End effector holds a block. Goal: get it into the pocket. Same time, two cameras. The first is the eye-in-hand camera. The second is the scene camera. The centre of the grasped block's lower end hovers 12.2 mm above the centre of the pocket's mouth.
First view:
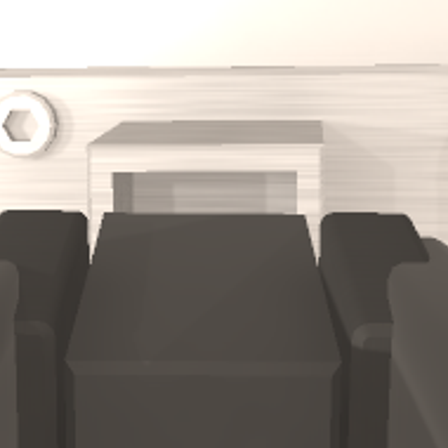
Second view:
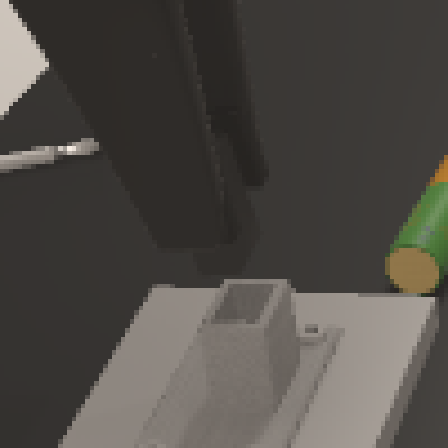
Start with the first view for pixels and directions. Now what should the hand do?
Swing the block's tail end 5° to the left and 8° toward the top of the picture, pivoting on its leading end. Move the block 1 mm to the left and 1 mm toward the top of the picture. Then guide it straight in.

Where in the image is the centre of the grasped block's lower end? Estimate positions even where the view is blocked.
(203, 271)

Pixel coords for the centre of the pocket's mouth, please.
(204, 231)

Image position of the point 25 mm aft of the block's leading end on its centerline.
(202, 428)

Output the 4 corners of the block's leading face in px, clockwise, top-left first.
(112, 217), (296, 219), (294, 324), (112, 322)

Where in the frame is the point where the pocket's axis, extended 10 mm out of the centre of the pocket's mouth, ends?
(194, 255)

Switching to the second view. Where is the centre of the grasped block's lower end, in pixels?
(231, 256)

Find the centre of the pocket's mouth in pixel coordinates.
(244, 302)

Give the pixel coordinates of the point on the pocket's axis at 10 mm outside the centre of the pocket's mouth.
(237, 263)

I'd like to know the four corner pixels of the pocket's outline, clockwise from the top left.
(231, 283), (276, 284), (256, 323), (210, 321)

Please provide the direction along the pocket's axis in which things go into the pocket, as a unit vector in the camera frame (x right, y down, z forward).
[0.05, 0.86, 0.50]

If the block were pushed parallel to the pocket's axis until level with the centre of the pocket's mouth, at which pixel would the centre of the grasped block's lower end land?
(239, 304)

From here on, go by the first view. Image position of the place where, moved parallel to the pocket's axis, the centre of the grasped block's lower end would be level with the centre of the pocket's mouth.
(216, 240)
